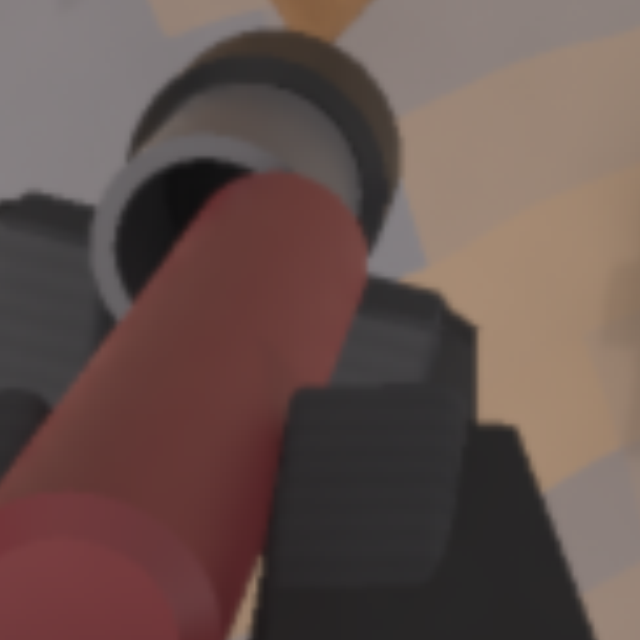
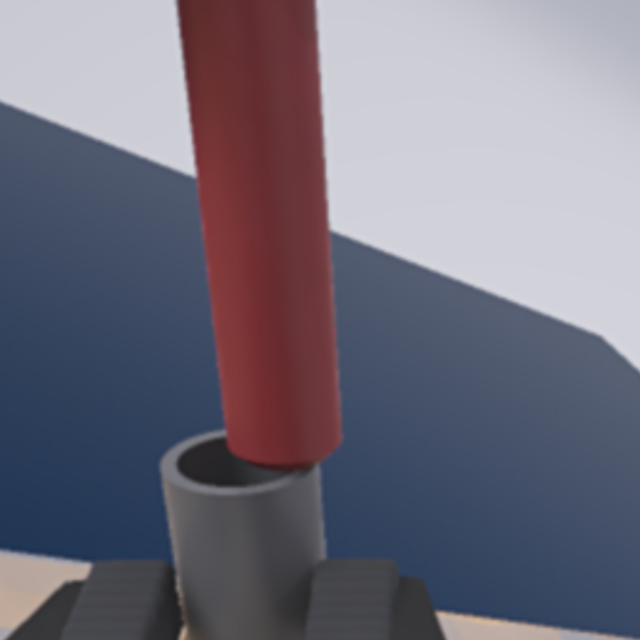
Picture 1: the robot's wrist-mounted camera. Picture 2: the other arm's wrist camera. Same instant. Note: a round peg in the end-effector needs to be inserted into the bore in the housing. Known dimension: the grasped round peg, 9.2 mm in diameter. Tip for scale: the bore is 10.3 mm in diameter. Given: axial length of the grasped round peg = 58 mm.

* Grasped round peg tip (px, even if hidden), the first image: (282, 254)
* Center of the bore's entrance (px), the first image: (211, 254)
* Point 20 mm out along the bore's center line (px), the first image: (148, 347)
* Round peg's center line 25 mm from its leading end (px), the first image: (215, 375)
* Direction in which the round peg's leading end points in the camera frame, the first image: [-0.05, -0.36, 0.93]
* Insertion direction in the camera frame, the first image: [-0.05, -0.36, 0.93]
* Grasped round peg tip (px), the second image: (286, 453)
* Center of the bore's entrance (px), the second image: (240, 459)
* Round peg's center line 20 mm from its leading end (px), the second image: (263, 196)
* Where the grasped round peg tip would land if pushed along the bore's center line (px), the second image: (286, 454)
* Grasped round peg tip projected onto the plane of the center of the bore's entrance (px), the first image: (282, 253)

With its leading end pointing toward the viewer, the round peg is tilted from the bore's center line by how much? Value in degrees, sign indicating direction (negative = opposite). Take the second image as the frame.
0

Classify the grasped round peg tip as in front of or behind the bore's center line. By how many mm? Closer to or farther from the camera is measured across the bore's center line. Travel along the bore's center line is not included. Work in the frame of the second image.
0.4 mm behind

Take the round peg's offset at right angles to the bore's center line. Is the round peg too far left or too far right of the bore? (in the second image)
right

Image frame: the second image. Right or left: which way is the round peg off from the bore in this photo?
It's off to the right.
